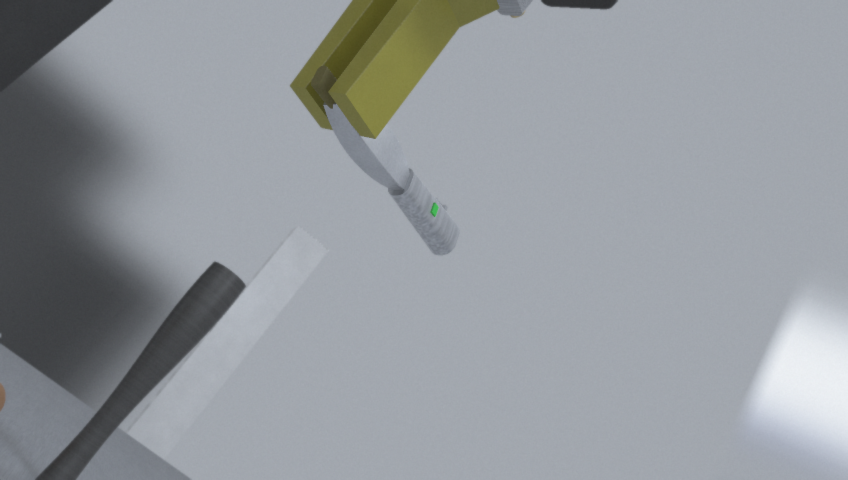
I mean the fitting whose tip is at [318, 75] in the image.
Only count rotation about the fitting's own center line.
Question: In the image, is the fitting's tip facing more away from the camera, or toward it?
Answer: toward
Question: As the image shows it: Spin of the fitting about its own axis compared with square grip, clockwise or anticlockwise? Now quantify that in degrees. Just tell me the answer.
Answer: 13° anticlockwise
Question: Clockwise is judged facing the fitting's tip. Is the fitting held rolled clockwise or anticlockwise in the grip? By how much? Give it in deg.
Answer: 13° anticlockwise
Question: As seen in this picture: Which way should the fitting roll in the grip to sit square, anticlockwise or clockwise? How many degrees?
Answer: 13° clockwise
